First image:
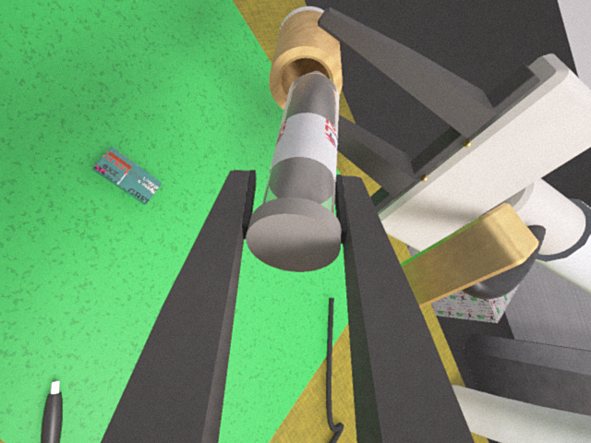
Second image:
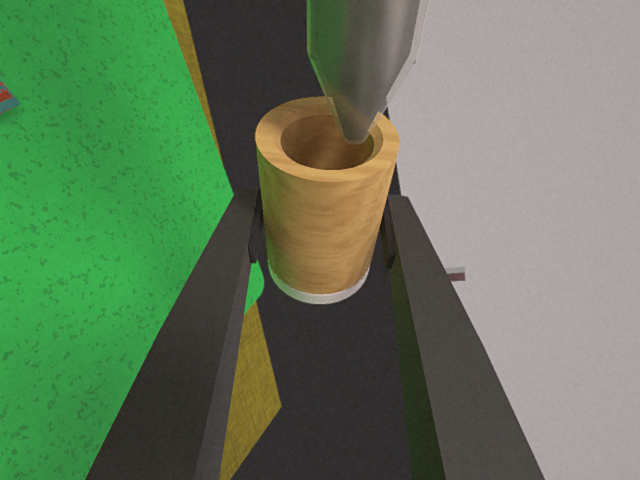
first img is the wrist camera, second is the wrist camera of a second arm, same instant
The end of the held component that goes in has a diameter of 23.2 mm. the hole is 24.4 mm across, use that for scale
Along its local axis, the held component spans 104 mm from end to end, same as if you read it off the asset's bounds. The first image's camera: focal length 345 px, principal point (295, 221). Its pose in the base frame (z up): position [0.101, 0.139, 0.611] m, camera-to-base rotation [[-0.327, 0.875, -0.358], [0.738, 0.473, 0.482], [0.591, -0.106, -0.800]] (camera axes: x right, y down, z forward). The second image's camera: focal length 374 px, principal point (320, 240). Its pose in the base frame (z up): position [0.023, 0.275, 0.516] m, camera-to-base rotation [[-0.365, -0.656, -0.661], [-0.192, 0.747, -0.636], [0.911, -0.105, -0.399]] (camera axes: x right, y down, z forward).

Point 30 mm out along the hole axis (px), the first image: (303, 117)
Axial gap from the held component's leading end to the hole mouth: 0.7 mm
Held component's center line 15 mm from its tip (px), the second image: (359, 78)

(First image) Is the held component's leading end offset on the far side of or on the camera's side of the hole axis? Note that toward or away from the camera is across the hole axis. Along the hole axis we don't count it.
Camera's side
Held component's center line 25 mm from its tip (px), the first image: (312, 103)
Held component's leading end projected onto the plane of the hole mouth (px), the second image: (353, 140)
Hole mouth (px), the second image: (327, 134)

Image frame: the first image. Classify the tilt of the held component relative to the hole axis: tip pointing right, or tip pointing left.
Right
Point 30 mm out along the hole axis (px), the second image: (337, 1)
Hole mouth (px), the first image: (305, 84)
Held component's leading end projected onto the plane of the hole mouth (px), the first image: (316, 76)
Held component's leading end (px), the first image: (316, 76)
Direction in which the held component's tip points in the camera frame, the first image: [0.11, -0.75, 0.65]
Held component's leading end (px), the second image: (353, 138)
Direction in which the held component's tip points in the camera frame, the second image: [-0.02, 0.67, 0.74]

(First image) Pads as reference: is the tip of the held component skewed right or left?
Right

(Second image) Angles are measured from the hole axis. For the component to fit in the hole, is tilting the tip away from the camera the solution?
Yes

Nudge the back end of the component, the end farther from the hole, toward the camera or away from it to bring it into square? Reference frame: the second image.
Toward the camera
